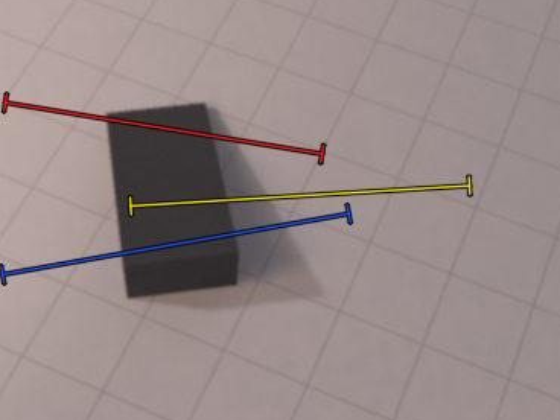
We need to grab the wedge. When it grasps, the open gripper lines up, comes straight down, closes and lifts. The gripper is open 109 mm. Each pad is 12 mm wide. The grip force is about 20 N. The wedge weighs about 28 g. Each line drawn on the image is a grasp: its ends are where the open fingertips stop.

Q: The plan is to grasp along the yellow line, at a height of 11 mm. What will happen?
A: A finger hits the wedge on the way in.
